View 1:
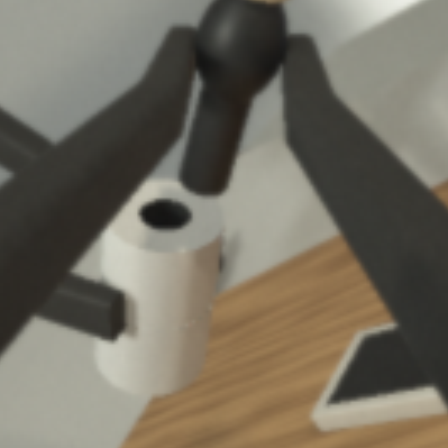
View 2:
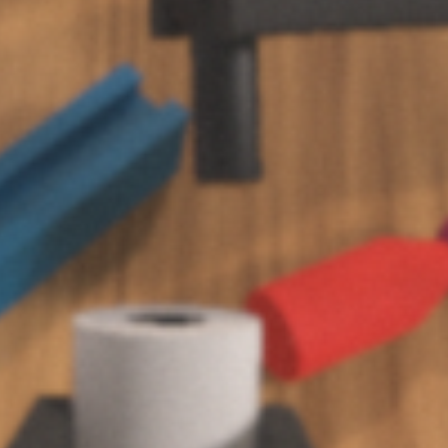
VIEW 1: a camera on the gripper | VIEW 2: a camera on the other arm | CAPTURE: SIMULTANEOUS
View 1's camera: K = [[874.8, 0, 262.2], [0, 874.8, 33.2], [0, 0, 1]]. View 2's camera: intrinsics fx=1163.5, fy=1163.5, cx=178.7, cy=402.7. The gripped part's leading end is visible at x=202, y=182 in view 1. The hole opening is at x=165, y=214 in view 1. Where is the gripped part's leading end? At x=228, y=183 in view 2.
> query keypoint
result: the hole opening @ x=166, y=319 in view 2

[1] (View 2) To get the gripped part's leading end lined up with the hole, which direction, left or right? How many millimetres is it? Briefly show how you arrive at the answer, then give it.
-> Tip at x=228, y=183, hole at x=166, y=319
Gap along the axis ≈ 17.5 mm
Pushed straight in, it lands at x=225, y=308
Its miss has a component of 58.6 px right
Scale that way ≈ 7.24 px/mm
Offset = 58.6 / 7.24 = 8.1 mm
Answer: left, 8.1 mm
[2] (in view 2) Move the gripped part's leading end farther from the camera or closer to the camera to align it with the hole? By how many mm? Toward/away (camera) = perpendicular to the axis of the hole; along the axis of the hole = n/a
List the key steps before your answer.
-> View 2: tip at x=228, y=183, hole at x=166, y=319
View 1: tip at x=202, y=182, hole at x=165, y=214
Let g be the gap along the axis, d the offset away from view 2's camera, and s the offset to the right in view 2
s ≈ 8.1 mm
In view 2 it looks 19.1 mm out along the axis: 0.99 g + 0.15 d = 19.1
In view 1 it looks 6.3 mm across the axis (right is positive): 0.87 d - 0.49 s = 6.3
Solving: g = 17.5 mm, d = 11.8 mm
Answer: closer, 11.8 mm
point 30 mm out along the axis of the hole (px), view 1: x=178, y=87
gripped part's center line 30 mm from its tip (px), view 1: x=241, y=40
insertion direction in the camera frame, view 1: [-0.13, 0.90, 0.41]
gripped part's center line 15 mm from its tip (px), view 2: x=225, y=73
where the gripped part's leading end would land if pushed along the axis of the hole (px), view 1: x=193, y=257
